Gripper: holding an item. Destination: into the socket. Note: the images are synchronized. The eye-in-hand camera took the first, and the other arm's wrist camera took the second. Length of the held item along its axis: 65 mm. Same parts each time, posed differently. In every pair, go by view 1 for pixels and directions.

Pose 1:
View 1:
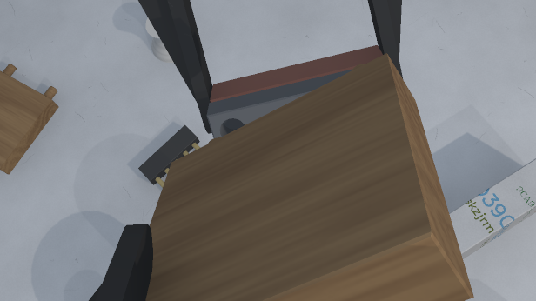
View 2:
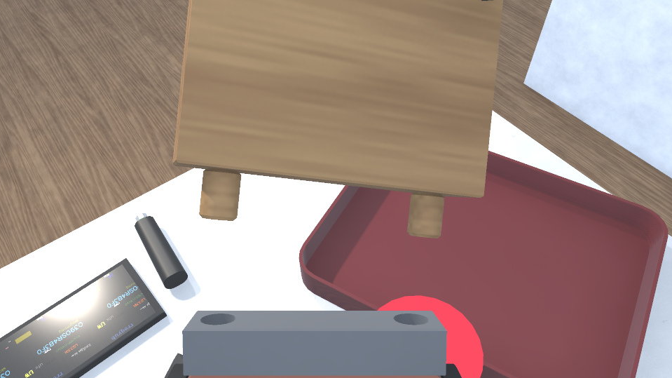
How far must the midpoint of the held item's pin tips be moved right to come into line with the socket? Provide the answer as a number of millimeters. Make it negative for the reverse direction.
3.5
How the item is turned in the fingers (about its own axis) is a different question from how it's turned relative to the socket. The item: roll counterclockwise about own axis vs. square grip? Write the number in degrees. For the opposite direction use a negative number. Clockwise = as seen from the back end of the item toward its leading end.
31
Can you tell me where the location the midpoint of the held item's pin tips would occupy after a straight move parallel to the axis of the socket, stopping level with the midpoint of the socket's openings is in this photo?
(286, 82)
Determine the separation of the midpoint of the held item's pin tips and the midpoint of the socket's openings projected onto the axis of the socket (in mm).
20.7 mm

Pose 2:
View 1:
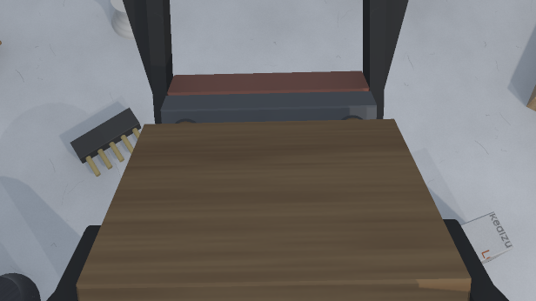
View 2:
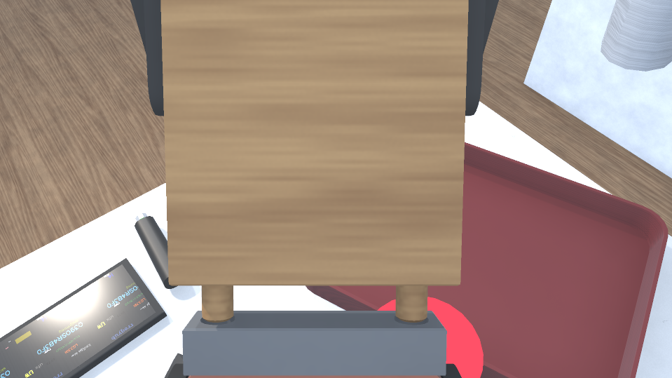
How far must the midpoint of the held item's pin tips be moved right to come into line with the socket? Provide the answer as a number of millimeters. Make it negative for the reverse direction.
0.0
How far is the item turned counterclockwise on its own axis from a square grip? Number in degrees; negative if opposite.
0
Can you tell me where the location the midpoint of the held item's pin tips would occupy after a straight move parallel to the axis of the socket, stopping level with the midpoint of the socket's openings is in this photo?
(268, 130)
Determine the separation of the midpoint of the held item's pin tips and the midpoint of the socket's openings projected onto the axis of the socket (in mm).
0.1 mm

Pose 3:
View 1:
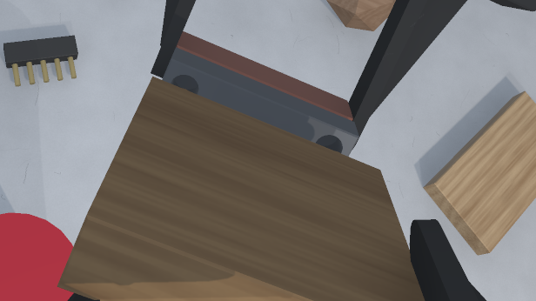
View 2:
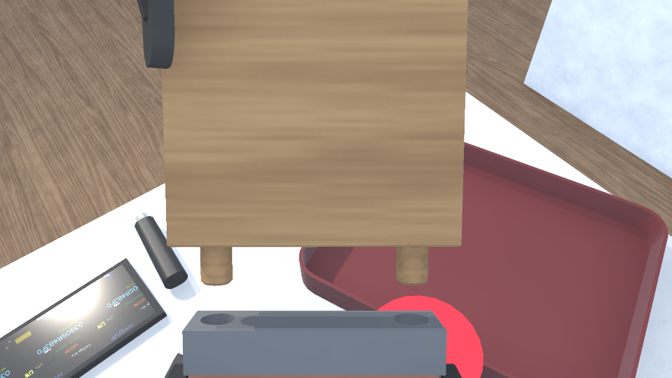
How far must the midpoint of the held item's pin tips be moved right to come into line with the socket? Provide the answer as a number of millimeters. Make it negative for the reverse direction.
-0.1
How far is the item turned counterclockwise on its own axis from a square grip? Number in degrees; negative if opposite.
-25
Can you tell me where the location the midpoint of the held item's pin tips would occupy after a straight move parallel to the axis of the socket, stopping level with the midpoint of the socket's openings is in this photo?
(257, 118)
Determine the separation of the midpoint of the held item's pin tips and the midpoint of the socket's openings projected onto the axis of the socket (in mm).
7.8 mm
